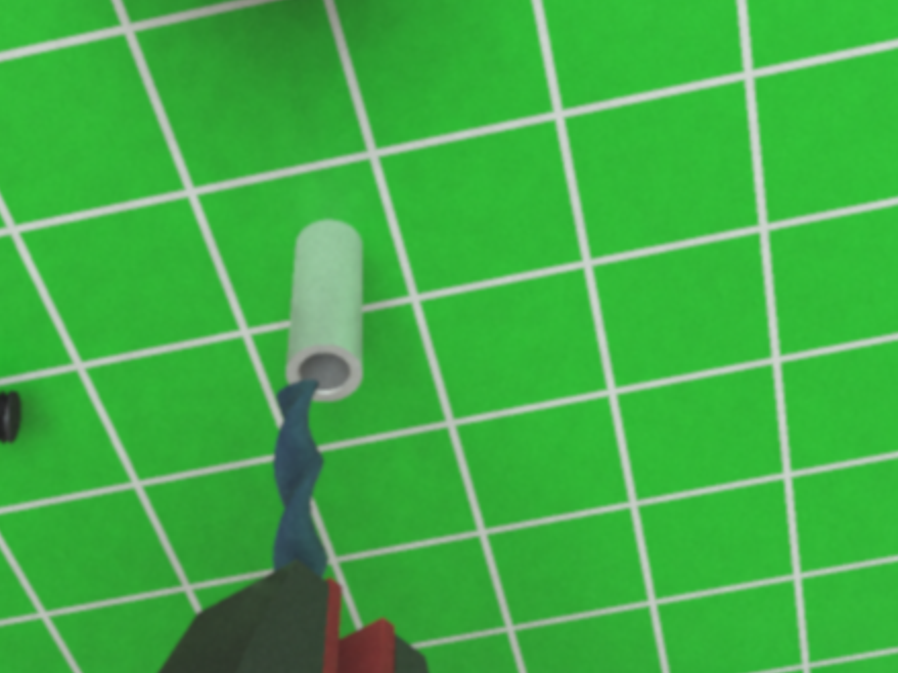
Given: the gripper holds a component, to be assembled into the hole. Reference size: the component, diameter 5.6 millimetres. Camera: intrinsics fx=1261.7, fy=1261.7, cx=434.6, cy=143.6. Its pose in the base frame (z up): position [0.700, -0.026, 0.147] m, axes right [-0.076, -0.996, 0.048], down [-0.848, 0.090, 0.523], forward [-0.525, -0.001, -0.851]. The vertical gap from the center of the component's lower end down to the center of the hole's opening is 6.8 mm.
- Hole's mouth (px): (324, 373)
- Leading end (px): (297, 390)
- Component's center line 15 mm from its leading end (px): (299, 479)
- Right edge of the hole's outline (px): (349, 374)
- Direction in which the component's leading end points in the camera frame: [-0.11, -0.48, 0.87]
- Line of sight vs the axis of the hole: 42°
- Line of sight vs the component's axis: 40°
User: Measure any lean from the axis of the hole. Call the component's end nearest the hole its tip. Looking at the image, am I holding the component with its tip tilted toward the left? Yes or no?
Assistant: Yes
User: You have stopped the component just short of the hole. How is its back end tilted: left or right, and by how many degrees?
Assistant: Right, 3°
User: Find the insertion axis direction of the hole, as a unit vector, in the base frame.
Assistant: [0.00, 0.00, -1.00]
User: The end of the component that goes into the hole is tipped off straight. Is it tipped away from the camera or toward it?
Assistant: away
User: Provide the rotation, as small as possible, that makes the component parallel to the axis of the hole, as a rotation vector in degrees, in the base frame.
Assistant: [-4, -2, 0]
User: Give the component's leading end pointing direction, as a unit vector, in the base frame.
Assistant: [-0.04, 0.06, -1.00]
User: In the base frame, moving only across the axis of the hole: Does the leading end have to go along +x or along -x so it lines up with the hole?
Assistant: -x
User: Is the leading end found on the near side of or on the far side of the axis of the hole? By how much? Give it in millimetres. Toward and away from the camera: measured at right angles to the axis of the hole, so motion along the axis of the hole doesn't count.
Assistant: 3 mm to the near side
